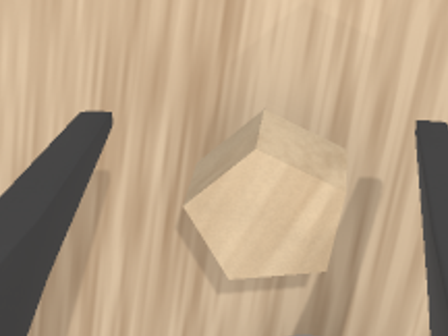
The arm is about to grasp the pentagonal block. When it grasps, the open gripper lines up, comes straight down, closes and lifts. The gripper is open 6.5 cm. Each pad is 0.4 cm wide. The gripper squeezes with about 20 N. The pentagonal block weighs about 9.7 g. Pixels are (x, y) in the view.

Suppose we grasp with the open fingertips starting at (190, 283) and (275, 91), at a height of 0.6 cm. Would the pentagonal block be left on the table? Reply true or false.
false
